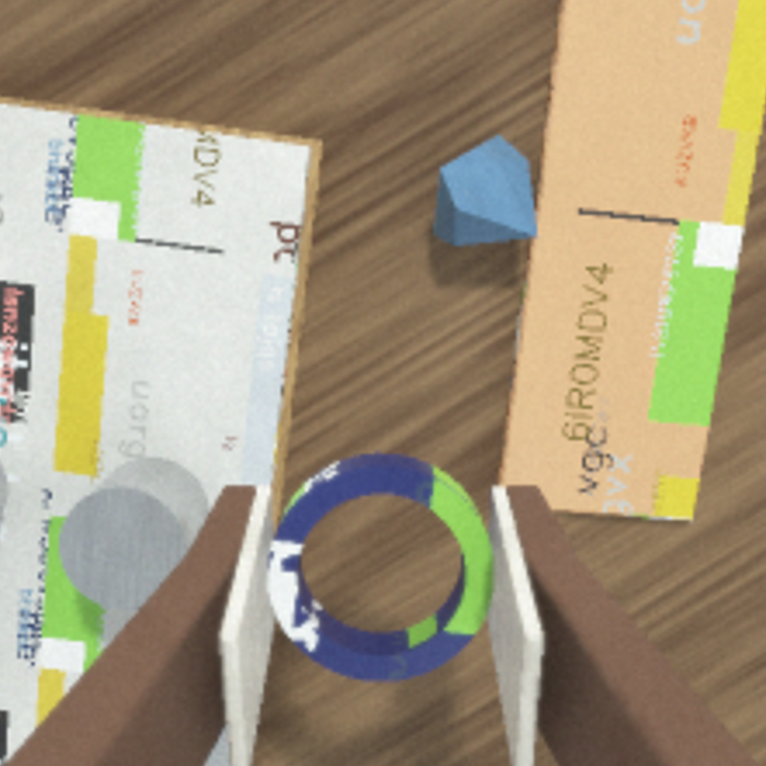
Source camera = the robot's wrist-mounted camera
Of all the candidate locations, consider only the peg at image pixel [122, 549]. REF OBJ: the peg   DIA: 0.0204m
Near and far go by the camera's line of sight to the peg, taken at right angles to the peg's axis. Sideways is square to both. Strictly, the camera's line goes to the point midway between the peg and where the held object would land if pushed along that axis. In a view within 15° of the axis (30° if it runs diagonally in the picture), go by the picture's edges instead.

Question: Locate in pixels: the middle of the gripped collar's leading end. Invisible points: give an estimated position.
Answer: (381, 557)
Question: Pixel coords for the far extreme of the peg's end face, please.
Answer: (100, 604)
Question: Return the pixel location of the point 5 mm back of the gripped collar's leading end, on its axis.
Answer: (381, 569)
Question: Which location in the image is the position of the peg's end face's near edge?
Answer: (145, 492)
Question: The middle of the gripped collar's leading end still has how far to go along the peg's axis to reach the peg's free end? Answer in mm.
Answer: 16.0 mm
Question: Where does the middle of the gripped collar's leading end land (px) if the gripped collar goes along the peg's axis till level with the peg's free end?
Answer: (381, 524)
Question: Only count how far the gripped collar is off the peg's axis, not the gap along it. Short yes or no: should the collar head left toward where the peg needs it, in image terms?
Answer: Yes
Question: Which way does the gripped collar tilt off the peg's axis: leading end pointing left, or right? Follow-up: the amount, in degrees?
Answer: 0.0°
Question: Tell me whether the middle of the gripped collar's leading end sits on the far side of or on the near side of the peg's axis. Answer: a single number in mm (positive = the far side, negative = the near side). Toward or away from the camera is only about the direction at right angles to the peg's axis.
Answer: -20.2
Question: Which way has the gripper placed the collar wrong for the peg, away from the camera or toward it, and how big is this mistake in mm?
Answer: Toward the camera, 20.2 mm.
